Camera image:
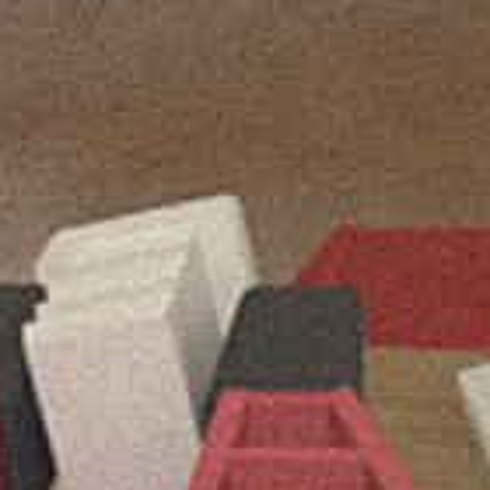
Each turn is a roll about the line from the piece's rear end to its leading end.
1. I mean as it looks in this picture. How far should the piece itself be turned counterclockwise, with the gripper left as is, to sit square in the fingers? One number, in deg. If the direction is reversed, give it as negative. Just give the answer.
-12
